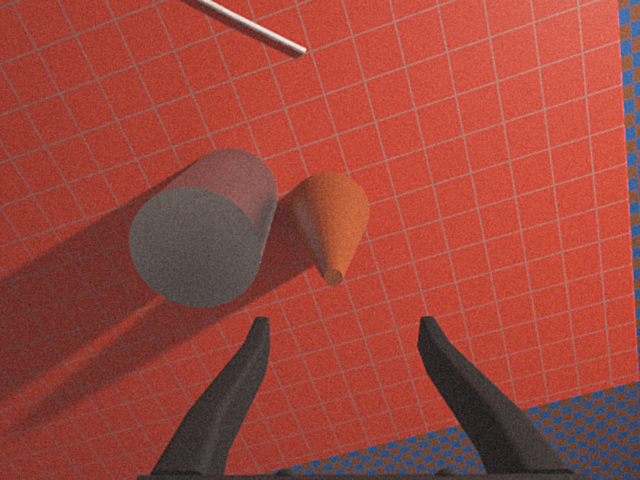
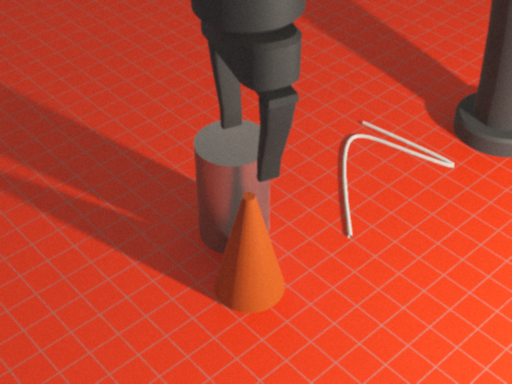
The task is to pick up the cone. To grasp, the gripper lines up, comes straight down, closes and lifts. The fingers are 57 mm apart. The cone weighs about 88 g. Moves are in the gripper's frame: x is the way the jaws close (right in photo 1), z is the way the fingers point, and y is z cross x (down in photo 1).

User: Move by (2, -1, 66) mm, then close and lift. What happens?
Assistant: It's held firmly, and lifts cleanly.

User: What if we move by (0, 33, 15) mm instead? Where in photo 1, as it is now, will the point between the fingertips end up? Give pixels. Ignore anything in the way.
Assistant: (340, 375)

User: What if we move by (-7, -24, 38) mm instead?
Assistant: (323, 237)

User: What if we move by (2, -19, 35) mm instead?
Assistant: (345, 251)

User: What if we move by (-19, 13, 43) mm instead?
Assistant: (299, 303)
